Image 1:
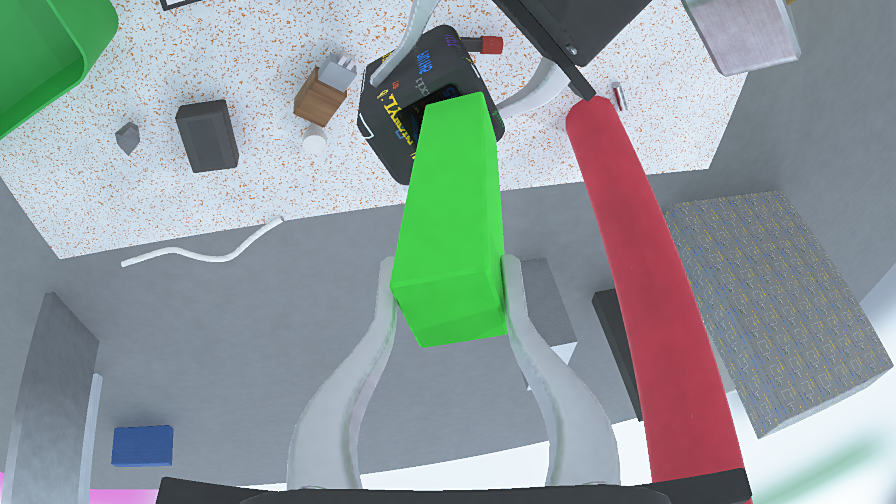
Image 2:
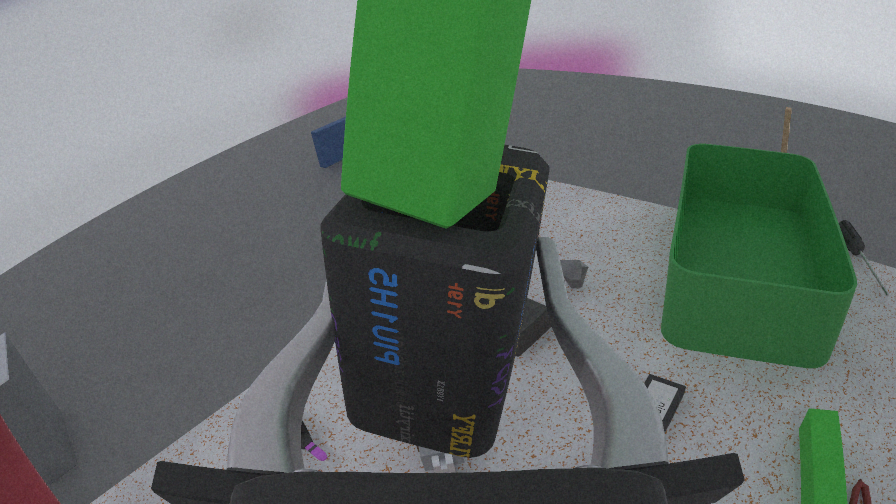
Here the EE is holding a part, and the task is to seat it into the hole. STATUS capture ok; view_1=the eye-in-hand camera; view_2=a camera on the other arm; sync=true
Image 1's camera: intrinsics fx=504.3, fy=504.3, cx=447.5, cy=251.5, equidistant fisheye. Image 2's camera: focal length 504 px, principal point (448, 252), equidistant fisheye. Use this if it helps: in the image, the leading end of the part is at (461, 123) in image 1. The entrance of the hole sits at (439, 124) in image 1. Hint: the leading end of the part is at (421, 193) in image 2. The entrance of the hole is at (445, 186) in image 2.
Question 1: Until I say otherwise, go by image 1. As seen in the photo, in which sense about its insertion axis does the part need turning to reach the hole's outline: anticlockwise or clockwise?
anticlockwise
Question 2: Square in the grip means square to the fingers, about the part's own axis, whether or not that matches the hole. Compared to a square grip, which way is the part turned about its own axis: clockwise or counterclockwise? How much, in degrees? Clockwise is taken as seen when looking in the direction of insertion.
counterclockwise, 16°
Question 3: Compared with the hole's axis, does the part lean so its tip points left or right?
right
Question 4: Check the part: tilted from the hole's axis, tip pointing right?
yes
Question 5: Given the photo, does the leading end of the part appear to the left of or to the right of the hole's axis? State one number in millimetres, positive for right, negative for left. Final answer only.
+7.6
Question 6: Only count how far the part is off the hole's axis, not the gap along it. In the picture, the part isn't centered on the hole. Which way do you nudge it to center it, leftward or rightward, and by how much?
Leftward, 7.6 mm
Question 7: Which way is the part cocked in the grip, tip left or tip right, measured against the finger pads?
right
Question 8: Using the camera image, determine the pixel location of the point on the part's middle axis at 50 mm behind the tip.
(457, 201)
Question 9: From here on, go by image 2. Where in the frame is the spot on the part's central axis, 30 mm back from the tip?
(445, 20)
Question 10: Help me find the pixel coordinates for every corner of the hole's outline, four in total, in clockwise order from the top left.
(406, 153), (517, 170), (496, 230), (362, 206)
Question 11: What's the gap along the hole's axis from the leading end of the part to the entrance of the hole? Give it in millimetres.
1.8 mm
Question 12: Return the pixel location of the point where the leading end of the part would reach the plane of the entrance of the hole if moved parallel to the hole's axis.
(420, 202)
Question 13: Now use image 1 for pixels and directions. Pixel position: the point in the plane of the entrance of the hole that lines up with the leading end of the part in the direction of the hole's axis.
(460, 121)
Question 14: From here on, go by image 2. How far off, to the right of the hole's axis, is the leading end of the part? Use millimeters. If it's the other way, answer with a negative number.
-4.4
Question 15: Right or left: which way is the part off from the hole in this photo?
It's off to the left.
